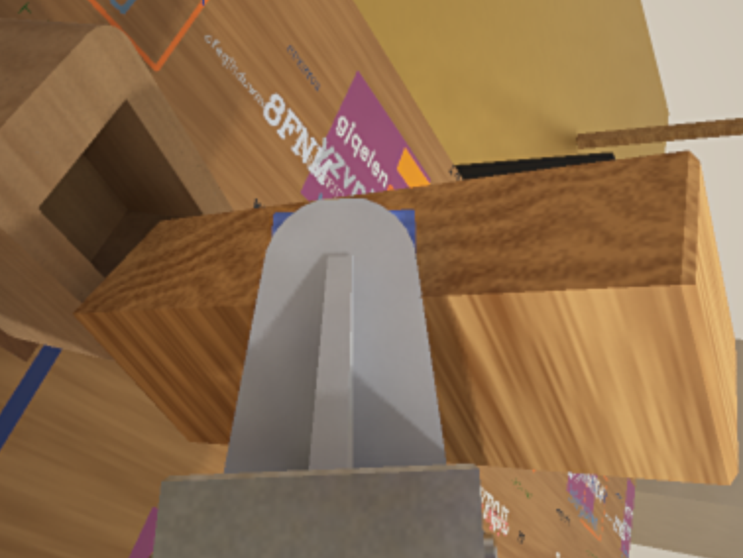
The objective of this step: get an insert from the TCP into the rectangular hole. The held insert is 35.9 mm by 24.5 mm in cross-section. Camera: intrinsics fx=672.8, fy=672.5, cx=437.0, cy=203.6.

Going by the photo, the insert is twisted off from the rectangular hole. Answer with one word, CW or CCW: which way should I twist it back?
CCW

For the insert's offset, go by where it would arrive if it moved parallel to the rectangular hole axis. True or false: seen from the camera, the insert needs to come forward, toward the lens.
True

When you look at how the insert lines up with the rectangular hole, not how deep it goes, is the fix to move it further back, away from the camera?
No

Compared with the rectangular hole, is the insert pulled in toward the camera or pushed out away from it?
Pushed out

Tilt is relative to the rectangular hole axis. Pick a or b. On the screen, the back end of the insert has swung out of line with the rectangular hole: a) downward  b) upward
b

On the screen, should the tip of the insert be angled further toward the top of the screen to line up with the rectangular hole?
Yes

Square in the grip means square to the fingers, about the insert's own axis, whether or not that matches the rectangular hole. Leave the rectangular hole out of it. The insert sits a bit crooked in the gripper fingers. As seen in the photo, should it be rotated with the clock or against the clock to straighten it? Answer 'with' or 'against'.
against

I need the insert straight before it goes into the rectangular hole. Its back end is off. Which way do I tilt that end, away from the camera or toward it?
Away from the camera.

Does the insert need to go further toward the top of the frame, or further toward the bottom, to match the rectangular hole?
Further toward the top
